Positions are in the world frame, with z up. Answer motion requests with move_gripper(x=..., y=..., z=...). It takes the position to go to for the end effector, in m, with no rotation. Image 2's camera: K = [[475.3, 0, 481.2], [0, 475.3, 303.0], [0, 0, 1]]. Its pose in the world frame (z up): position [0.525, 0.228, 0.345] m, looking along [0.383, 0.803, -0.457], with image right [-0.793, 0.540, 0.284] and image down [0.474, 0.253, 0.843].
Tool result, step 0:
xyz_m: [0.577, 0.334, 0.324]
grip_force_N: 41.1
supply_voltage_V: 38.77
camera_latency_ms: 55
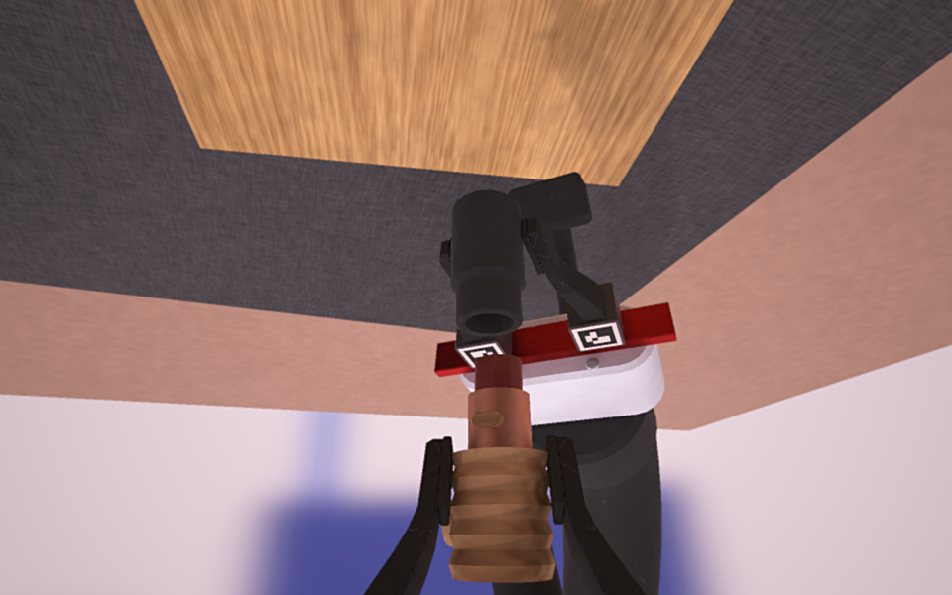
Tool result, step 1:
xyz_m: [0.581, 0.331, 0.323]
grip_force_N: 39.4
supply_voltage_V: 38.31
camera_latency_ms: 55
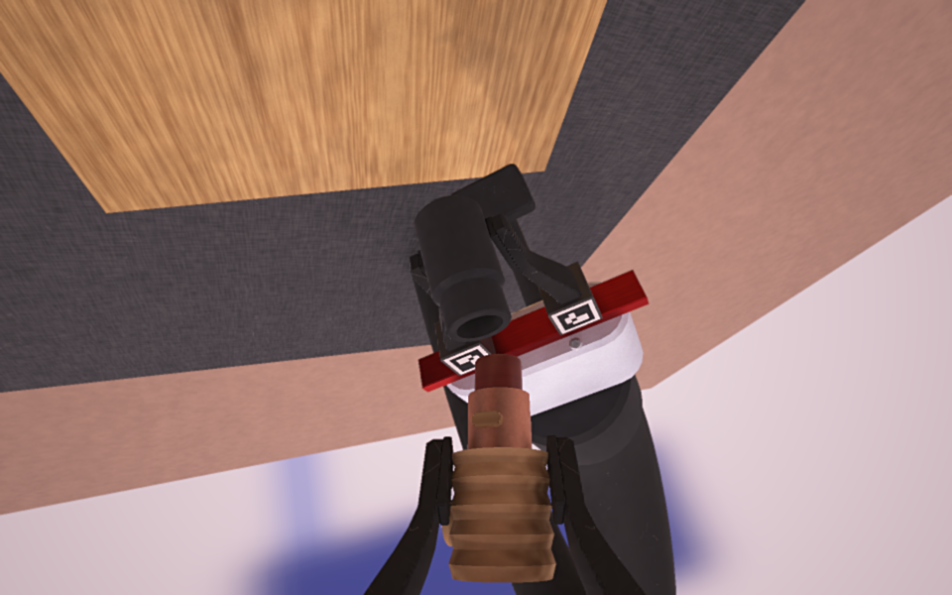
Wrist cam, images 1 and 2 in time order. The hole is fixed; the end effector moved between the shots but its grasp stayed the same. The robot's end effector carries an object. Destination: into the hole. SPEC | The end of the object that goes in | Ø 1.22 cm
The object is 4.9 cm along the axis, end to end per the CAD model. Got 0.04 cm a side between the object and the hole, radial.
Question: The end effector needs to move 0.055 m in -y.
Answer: move_gripper(x=0.581, y=0.276, z=0.323)
